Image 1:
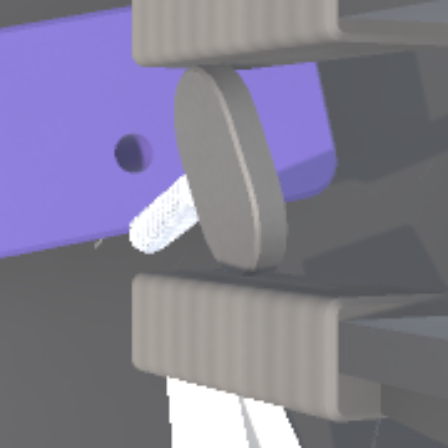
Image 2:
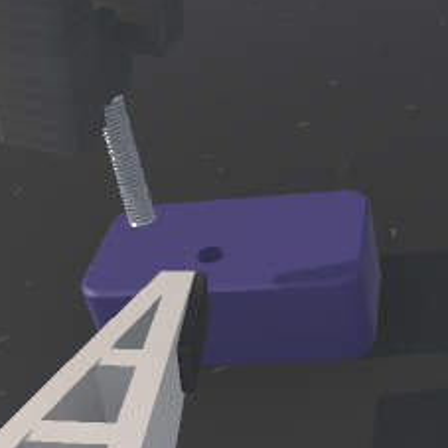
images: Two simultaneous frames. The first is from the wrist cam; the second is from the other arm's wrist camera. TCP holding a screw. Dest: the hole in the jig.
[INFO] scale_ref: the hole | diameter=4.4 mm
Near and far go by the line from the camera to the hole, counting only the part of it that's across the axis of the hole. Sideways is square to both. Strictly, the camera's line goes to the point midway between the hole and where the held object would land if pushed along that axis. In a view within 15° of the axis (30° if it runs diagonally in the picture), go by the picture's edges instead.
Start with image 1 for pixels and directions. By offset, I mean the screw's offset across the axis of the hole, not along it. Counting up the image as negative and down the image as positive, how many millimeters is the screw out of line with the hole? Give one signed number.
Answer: +9 mm
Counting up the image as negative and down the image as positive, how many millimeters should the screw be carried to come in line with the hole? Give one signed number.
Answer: -9 mm
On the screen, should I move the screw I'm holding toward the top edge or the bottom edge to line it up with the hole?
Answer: top
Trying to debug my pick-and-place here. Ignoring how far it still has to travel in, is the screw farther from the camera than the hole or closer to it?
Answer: Closer
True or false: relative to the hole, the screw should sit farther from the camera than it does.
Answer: True
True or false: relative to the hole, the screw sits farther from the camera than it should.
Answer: False
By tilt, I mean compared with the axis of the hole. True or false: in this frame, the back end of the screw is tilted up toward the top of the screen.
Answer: True
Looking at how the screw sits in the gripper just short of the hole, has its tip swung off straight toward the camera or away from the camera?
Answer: Its tip has swung 5° away from the camera.
